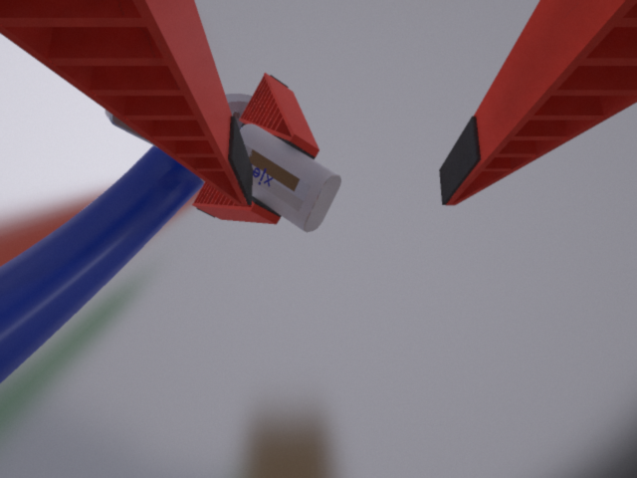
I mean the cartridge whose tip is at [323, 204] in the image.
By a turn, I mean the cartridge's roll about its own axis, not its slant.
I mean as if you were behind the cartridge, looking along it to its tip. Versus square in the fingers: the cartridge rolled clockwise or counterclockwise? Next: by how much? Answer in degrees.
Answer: clockwise, 13°

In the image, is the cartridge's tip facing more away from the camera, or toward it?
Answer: toward

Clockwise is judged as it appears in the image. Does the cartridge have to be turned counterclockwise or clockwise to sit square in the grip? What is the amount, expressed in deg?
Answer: clockwise, 13°
